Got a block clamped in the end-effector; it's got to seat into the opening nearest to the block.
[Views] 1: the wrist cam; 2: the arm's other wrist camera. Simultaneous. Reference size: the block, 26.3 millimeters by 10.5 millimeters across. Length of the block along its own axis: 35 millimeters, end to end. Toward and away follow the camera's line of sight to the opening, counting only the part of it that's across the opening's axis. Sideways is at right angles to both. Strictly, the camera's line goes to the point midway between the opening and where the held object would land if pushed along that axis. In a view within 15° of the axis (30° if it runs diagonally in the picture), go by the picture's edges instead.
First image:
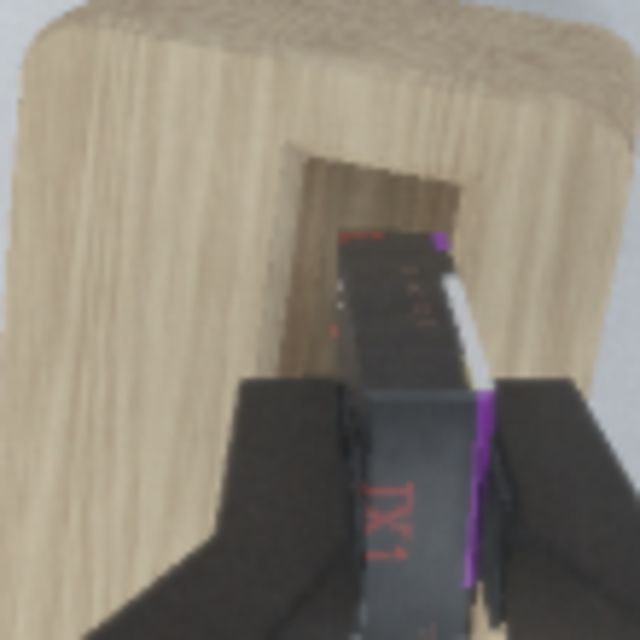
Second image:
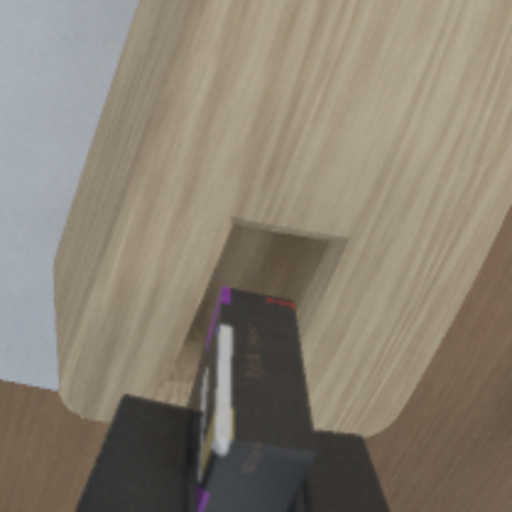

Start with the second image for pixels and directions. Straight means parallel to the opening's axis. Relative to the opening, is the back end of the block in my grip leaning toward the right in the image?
No
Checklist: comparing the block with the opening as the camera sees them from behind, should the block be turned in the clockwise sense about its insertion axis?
Yes
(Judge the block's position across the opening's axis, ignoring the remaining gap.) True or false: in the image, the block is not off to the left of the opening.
False
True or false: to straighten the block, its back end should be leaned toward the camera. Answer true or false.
false
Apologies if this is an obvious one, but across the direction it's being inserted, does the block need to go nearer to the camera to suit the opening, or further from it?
further
